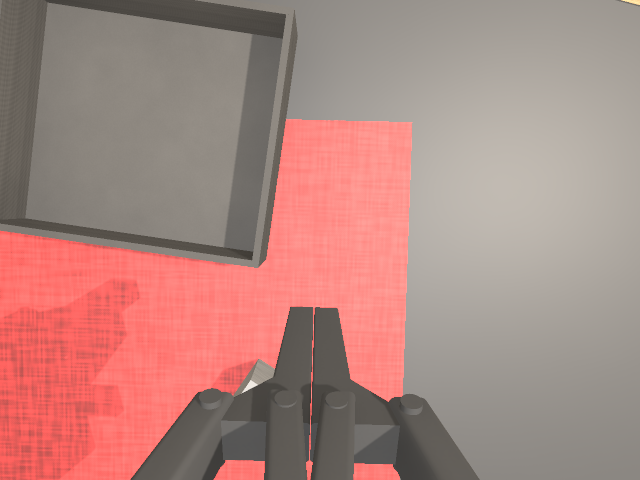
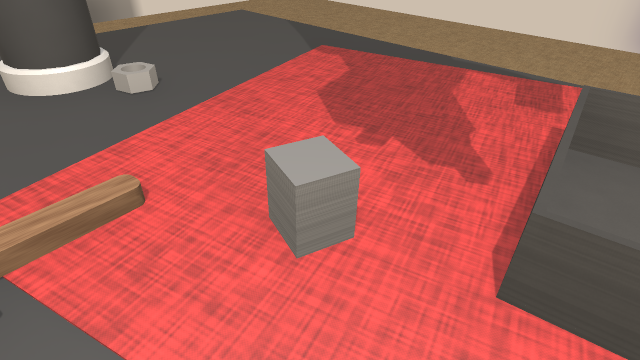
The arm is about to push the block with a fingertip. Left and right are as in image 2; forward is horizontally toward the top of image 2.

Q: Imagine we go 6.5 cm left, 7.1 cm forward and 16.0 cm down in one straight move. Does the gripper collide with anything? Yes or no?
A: Yes
